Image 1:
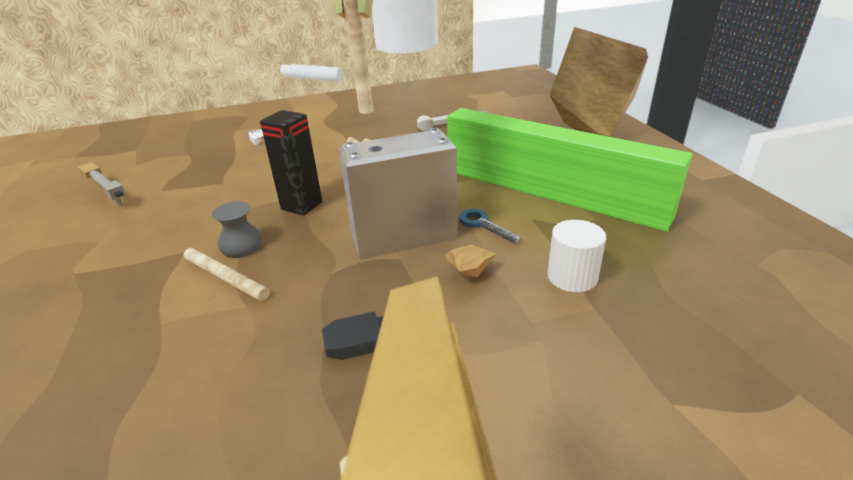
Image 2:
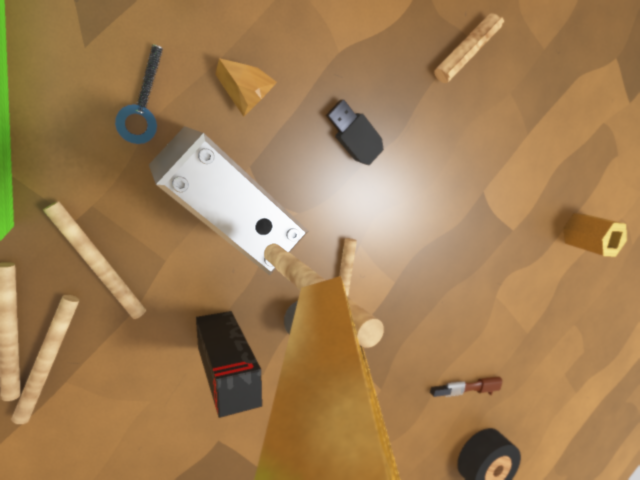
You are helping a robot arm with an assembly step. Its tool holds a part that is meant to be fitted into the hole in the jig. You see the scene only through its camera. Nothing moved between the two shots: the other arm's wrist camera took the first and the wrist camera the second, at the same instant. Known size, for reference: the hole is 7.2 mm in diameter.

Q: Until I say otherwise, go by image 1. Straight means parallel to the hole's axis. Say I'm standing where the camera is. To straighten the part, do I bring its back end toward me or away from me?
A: Away
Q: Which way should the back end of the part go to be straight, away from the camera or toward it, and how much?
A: Away from the camera, 2.6 degrees.
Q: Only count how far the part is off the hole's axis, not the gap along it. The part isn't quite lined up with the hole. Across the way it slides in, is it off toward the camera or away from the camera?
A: away
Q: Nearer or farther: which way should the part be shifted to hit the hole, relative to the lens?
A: Nearer
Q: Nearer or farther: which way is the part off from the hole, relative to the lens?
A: Farther
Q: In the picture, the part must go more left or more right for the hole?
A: More right
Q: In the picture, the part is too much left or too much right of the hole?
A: Too much left
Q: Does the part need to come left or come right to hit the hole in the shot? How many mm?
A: Right, 2 mm
